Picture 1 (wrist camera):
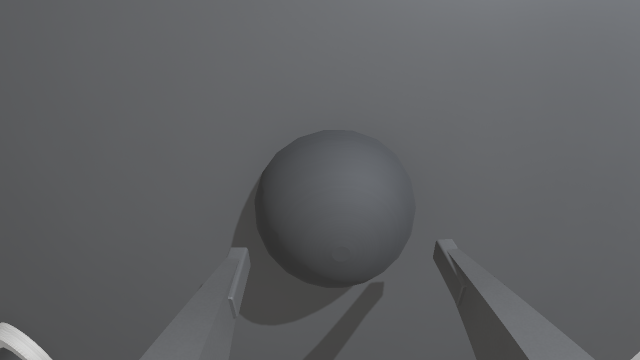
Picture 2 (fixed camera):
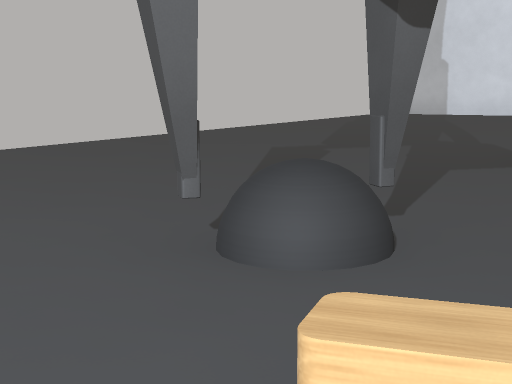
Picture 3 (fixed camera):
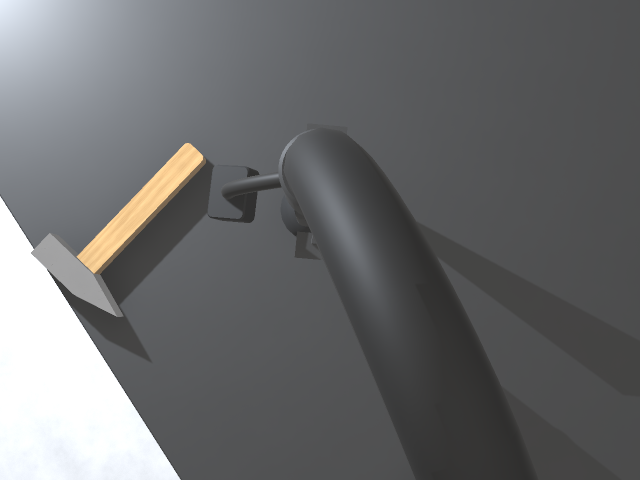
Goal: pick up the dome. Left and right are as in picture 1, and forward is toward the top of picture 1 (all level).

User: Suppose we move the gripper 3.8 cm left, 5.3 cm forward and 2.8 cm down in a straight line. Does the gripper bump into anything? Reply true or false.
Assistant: true
